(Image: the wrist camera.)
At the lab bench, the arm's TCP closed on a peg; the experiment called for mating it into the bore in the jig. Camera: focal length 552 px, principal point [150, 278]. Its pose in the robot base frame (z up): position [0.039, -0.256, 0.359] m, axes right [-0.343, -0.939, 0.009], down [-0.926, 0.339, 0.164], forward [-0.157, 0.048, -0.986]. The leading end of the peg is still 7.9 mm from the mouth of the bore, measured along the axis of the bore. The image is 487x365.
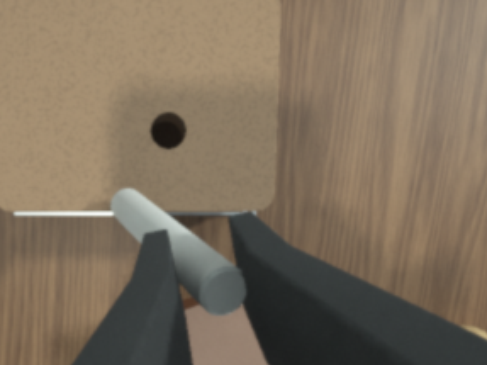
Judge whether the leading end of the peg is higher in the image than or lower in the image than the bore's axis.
lower
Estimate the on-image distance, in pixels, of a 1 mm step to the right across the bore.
3.0
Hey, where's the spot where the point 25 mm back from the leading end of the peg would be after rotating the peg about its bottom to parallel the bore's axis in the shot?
[123, 207]
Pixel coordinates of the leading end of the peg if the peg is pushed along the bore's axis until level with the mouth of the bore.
[127, 203]
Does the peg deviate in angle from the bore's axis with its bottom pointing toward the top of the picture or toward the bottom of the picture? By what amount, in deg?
up, 11 deg
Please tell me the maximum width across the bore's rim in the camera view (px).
37 px
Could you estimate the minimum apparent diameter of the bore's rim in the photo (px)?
36 px
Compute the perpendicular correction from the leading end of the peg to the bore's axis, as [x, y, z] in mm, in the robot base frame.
[18.0, -21.5, 0.0]
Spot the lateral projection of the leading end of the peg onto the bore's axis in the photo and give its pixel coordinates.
[169, 128]
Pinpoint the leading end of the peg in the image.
[126, 204]
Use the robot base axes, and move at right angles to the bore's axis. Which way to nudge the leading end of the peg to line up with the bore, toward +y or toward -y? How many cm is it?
-y, 2.1 cm
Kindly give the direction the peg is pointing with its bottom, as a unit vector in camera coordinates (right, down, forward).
[-0.30, -0.35, 0.89]
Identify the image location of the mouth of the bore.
[168, 130]
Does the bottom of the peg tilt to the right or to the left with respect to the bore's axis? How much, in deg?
left, 17 deg
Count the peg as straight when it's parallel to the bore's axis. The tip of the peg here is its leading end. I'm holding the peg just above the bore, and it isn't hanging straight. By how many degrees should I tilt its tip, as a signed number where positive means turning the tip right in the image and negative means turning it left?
17°
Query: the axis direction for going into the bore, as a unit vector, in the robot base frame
[0.00, 0.00, -1.00]
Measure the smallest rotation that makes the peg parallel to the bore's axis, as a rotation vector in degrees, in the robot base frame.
[-12, 17, 0]
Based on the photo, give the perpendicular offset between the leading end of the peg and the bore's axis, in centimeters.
2.8 cm
